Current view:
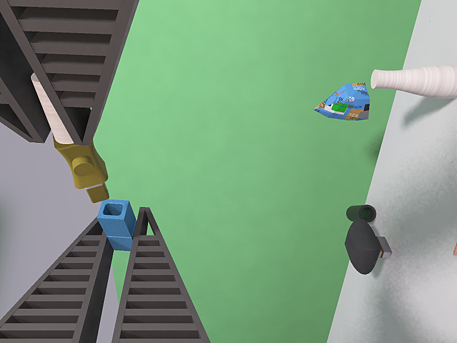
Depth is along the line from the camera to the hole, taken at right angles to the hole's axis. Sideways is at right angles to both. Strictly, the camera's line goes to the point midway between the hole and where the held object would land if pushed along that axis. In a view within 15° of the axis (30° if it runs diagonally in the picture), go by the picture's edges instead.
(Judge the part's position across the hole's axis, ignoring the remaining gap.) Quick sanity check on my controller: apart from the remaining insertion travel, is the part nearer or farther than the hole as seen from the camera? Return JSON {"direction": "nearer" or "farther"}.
{"direction": "nearer"}

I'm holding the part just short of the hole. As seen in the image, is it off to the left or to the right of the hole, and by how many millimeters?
To the left, 2.0 mm

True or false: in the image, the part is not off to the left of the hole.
False

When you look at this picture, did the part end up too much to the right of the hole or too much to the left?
left

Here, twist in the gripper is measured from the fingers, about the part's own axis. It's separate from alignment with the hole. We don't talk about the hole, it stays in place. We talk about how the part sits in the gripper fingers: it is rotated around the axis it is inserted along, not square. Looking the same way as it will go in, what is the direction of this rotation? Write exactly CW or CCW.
CCW

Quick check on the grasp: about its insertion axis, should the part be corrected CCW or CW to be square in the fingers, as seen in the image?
CW

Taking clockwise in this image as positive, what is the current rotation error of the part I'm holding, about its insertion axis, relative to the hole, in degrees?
-25°

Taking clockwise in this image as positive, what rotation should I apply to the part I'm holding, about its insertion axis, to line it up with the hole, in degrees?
+25°
